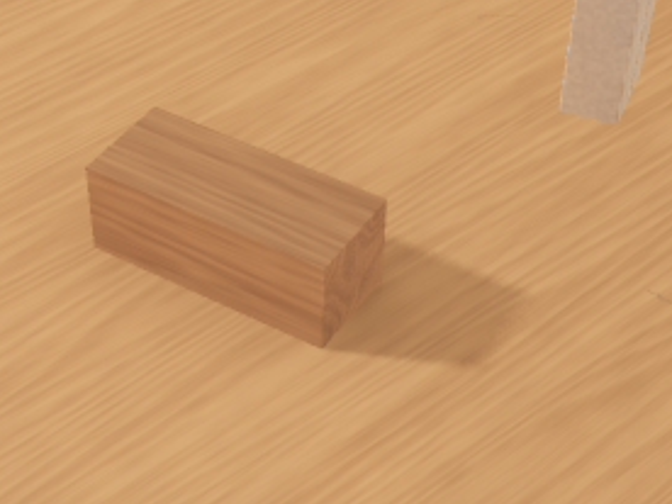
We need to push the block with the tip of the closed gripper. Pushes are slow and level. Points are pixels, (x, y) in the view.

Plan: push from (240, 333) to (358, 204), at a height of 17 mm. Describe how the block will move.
It slides, and turns counterclockwise by about 55° (seen from above).
